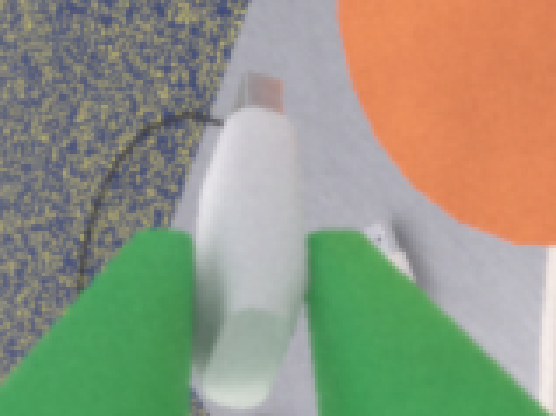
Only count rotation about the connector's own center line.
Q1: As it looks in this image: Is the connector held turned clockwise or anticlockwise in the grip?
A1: Clockwise
